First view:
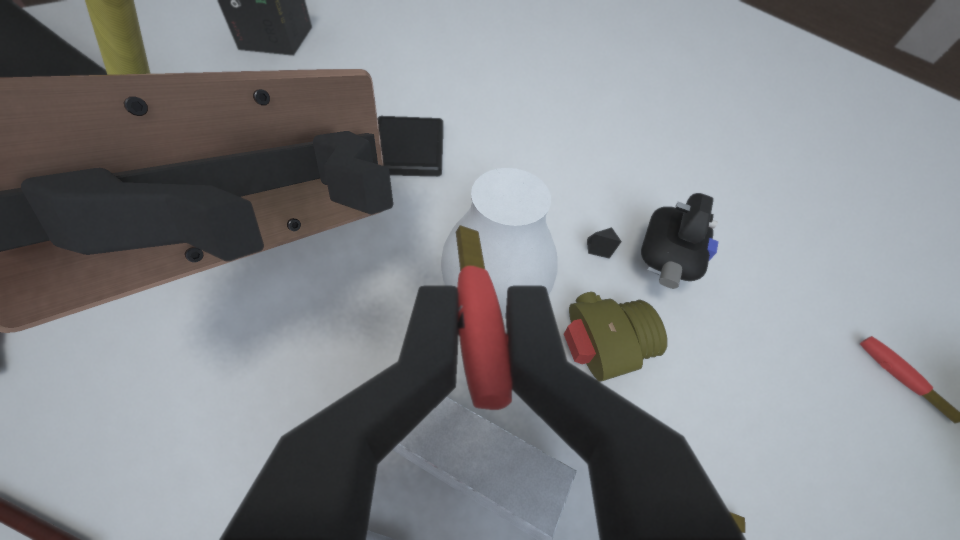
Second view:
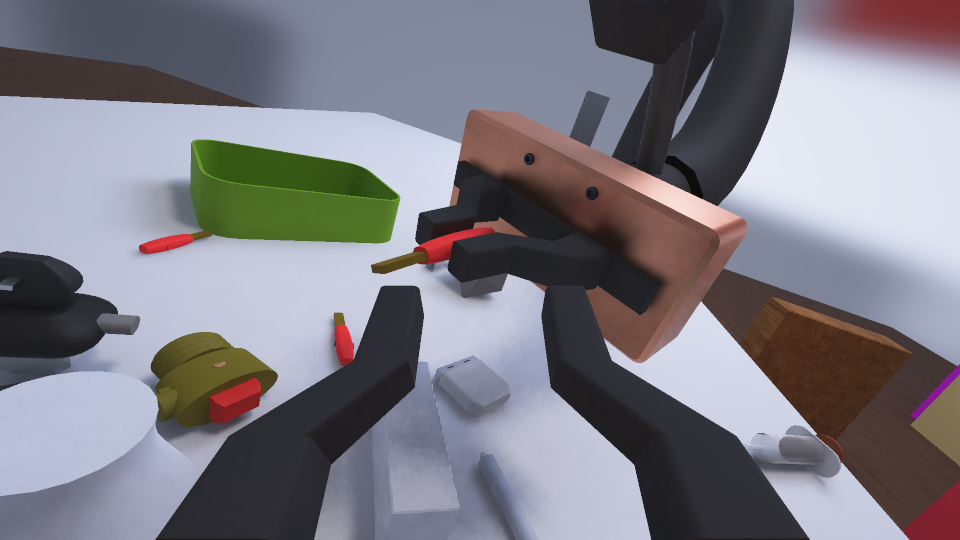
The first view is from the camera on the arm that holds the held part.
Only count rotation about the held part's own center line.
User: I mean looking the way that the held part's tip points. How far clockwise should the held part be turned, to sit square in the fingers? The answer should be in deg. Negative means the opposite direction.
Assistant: -28.6

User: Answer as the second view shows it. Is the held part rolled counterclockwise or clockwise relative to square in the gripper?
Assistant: counterclockwise

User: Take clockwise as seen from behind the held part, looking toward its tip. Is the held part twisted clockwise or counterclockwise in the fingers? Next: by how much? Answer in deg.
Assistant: clockwise, 28.6 degrees
